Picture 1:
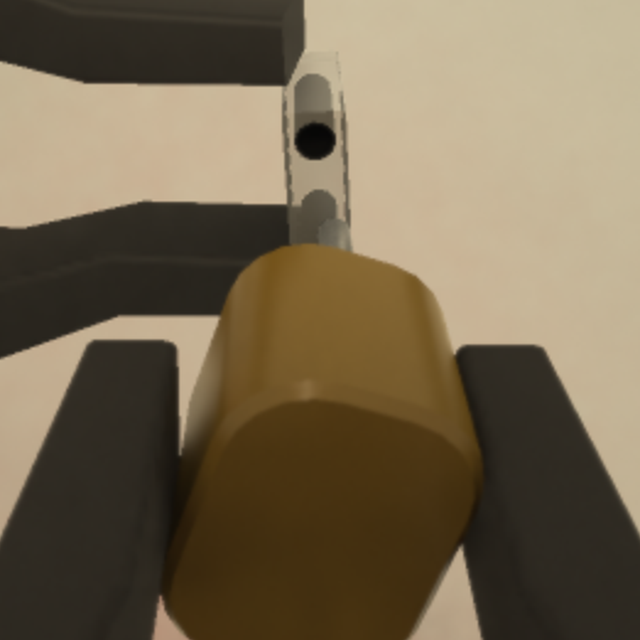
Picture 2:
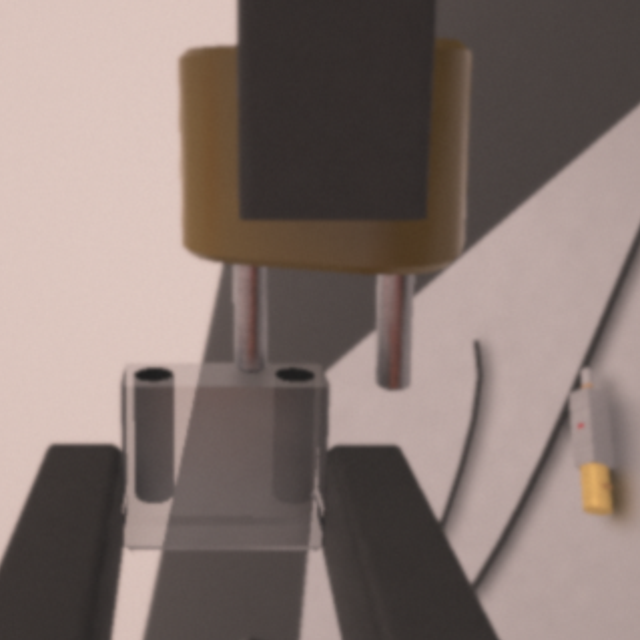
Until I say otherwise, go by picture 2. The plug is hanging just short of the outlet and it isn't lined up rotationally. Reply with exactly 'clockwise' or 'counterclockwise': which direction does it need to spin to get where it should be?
counterclockwise
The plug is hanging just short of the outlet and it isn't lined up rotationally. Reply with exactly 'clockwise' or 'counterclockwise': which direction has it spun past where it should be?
clockwise
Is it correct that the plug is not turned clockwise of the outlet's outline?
No
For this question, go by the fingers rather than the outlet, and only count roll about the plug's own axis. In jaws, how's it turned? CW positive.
+18°
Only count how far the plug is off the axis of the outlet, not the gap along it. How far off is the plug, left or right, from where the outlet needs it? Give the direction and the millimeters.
12.6 mm right
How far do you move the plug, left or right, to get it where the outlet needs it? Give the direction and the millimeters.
12.6 mm left
